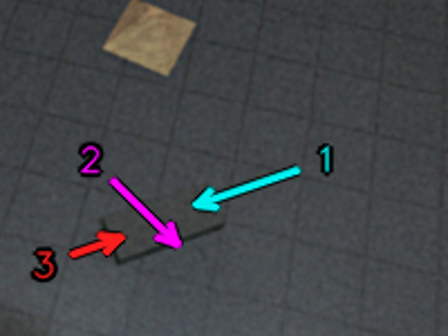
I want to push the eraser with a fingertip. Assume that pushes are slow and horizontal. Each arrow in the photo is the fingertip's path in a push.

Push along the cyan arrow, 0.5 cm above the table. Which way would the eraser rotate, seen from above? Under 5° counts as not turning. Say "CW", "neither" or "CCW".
neither
